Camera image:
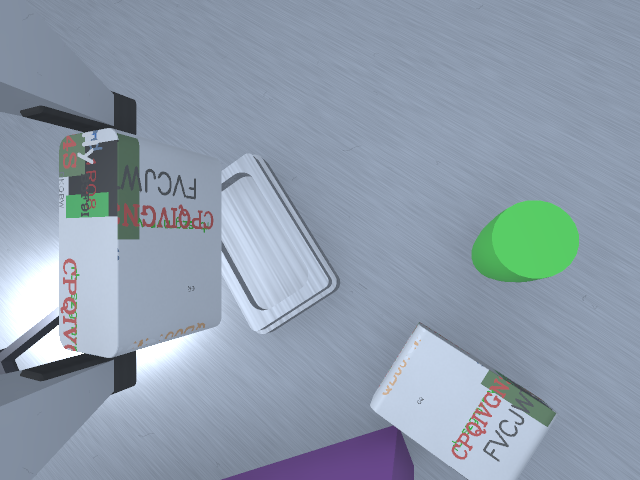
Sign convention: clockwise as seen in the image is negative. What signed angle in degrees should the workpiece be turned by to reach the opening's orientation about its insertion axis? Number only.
34.5
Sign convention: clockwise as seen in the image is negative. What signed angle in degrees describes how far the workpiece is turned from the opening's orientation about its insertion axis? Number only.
-34.5
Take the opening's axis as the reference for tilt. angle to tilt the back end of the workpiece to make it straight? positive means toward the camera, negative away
+10.1°
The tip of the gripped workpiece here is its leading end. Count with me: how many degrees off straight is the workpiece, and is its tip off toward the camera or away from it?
10.1 degrees, toward the camera.
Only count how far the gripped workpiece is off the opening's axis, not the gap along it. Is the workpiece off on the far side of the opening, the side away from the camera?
No
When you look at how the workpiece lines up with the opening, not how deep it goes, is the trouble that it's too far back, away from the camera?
No
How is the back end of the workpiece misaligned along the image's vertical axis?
Tilted down
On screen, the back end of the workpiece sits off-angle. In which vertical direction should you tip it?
Up
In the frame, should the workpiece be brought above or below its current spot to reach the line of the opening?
Above
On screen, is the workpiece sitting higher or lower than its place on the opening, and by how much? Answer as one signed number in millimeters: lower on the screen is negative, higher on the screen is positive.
-7 mm
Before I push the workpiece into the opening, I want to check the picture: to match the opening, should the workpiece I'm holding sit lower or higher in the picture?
higher
